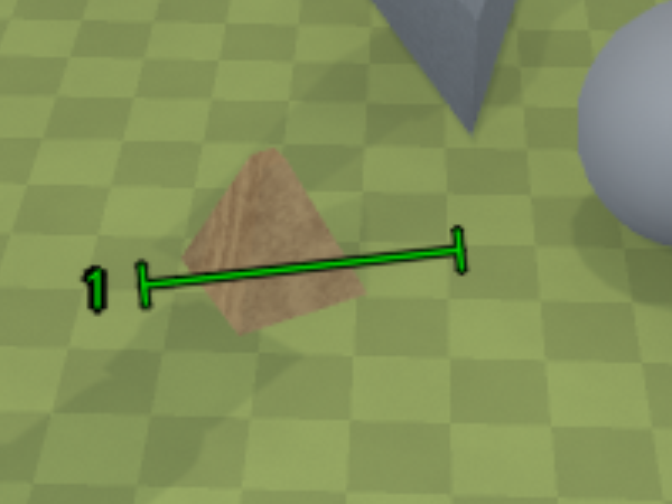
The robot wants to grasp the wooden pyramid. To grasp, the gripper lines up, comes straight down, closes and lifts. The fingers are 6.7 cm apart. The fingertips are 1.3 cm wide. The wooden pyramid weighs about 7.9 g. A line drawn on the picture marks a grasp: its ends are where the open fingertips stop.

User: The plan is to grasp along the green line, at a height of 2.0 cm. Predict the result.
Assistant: The fingers miss it, and close on air.
